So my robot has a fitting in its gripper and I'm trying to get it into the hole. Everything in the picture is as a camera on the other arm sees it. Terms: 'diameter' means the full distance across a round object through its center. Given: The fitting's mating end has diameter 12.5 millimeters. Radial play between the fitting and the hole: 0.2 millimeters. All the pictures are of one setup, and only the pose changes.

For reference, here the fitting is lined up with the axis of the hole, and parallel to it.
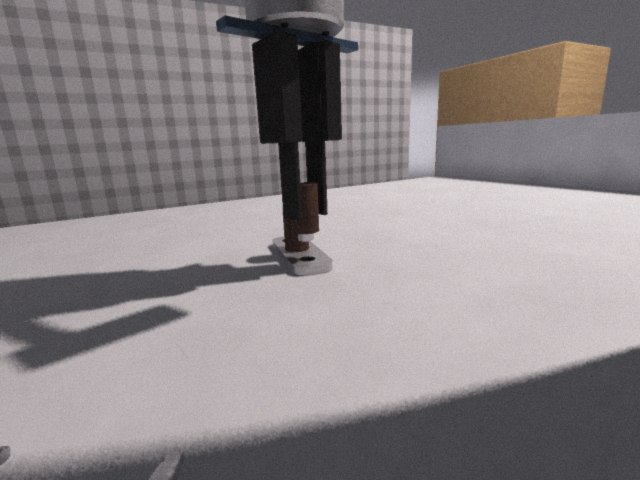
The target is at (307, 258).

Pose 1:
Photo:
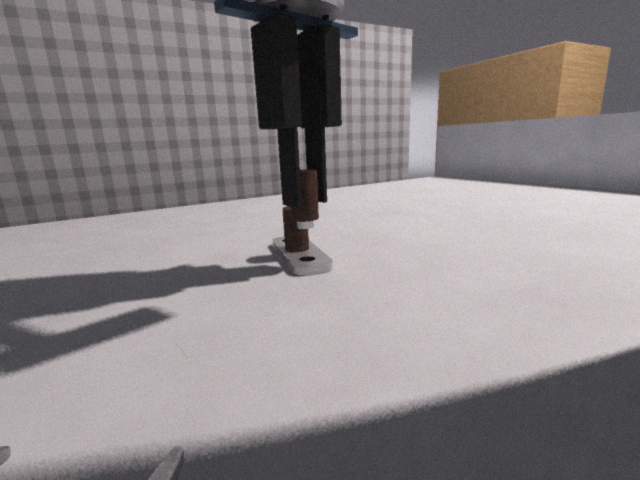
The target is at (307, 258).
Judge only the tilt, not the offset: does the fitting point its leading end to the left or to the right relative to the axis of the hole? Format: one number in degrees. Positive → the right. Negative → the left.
0.0

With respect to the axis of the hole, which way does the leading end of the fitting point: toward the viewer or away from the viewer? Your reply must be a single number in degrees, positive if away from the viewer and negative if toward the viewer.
0.0
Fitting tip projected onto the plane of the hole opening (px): (307, 258)

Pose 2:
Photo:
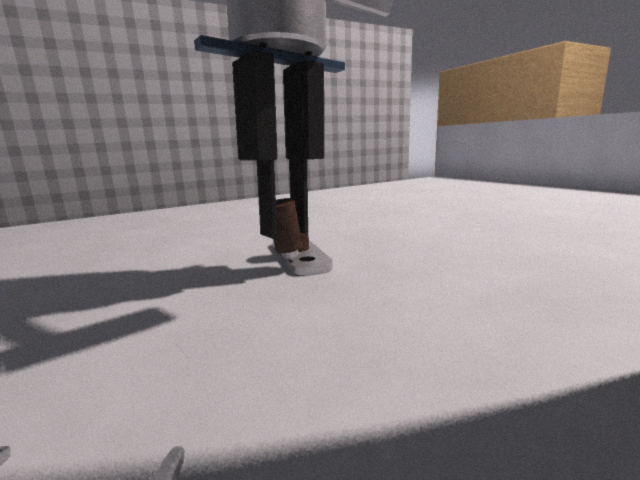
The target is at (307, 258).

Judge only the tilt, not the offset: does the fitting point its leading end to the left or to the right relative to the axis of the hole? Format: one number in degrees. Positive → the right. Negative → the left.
6.5

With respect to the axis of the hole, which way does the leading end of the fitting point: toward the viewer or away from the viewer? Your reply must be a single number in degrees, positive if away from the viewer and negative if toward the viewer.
6.8
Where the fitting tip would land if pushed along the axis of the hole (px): (290, 260)

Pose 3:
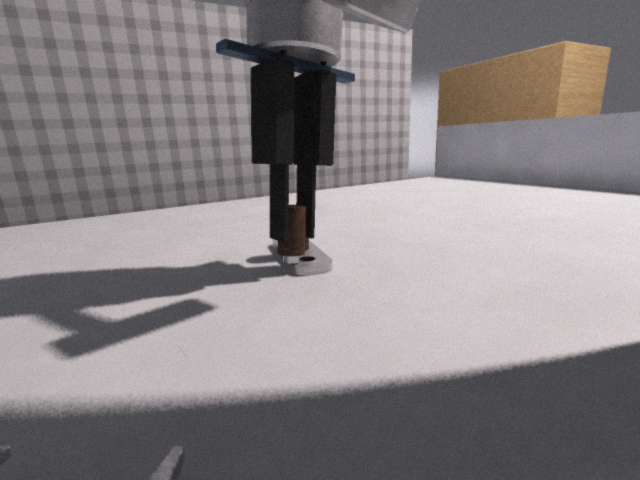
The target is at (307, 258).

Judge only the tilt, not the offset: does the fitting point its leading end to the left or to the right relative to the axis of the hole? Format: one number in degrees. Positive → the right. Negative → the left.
-4.3

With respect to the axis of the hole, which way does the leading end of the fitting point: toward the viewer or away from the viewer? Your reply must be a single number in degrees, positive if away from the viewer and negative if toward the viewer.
-3.5
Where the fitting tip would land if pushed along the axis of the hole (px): (291, 262)

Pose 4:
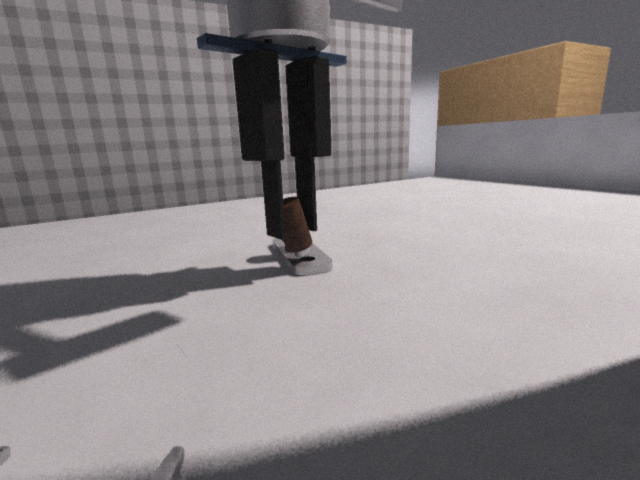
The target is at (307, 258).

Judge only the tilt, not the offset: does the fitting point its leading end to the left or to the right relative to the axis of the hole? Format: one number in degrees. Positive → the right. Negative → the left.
14.1

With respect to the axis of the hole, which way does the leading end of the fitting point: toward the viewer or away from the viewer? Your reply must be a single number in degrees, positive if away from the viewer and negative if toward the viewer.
10.4
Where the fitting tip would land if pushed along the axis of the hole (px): (302, 260)

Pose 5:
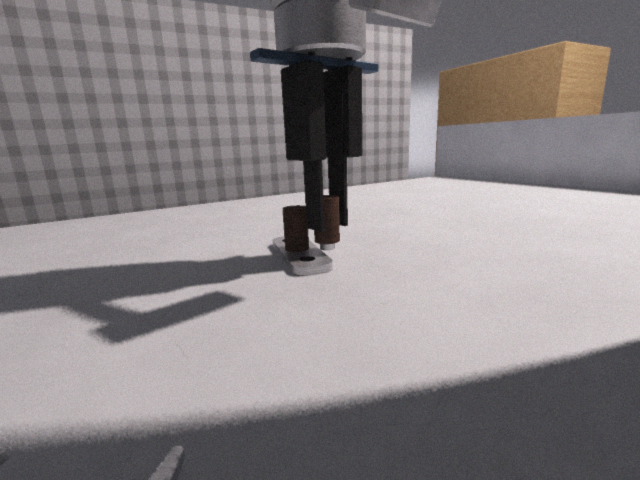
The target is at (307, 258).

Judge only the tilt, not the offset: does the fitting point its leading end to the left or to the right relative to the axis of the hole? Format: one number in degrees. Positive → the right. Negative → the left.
0.0

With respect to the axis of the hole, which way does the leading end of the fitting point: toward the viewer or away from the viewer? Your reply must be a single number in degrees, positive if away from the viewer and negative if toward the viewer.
0.0
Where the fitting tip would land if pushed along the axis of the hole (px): (327, 251)

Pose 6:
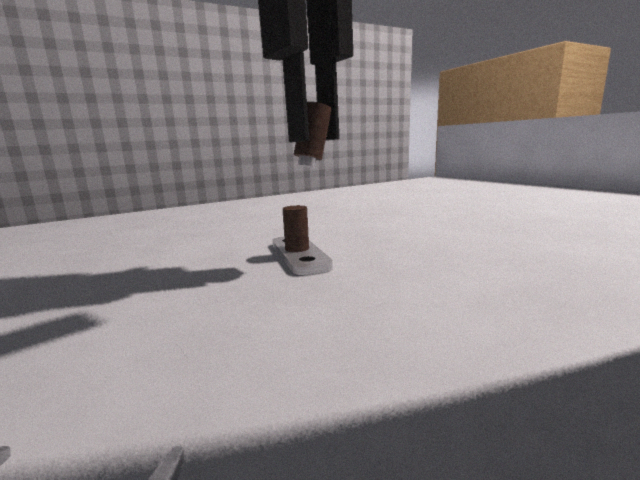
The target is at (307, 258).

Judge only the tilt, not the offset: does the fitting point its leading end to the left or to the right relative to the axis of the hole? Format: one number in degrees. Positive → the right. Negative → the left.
-13.2

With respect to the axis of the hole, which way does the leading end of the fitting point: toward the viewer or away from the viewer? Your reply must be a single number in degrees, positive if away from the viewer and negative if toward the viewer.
-9.7
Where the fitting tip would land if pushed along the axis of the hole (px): (310, 260)
